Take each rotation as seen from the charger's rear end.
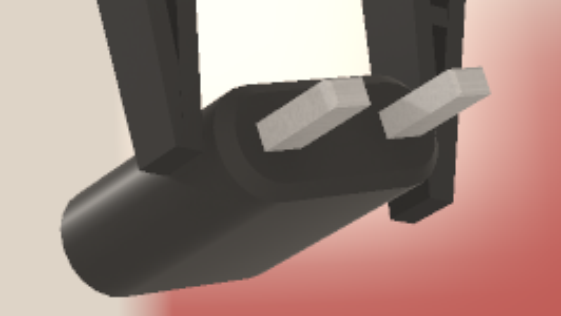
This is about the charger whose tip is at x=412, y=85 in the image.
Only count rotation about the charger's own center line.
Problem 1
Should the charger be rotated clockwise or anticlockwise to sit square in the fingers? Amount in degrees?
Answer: anticlockwise, 15°
